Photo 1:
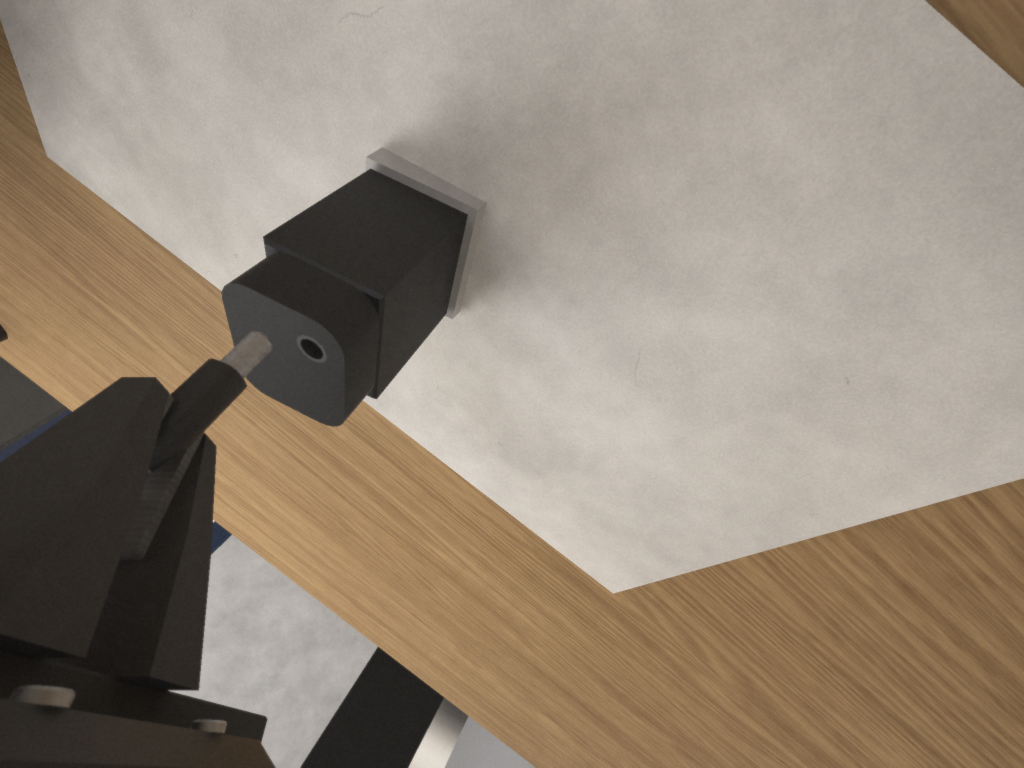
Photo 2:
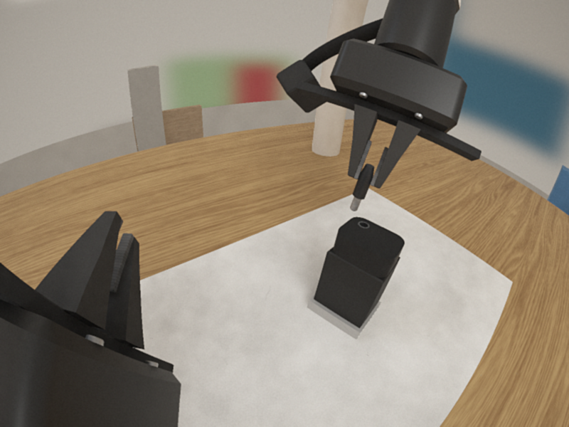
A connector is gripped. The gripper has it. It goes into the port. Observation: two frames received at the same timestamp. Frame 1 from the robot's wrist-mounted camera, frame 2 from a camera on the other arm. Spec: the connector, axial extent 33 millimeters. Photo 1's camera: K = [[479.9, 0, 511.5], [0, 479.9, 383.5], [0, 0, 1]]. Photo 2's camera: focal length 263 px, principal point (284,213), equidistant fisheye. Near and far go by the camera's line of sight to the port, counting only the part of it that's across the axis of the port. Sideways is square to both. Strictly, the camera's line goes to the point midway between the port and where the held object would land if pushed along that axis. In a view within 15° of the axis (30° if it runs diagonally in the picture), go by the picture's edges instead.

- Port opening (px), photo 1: (311,349)
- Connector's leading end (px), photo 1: (263,338)
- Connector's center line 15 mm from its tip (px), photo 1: (212,388)
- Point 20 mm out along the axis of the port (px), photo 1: (252,405)
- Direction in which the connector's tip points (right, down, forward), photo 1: [0.37, -0.72, 0.59]
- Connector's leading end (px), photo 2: (353,209)
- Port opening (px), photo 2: (363,224)
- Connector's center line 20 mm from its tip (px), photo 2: (363,184)
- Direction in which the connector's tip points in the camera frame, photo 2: [-0.20, 0.81, 0.55]
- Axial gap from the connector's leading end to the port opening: 9.5 mm
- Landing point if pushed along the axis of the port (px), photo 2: (349,221)
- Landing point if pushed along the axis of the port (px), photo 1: (292,314)

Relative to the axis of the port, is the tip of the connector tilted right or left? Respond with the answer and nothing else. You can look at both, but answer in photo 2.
Left

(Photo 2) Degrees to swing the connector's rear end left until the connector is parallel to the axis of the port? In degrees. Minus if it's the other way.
+6
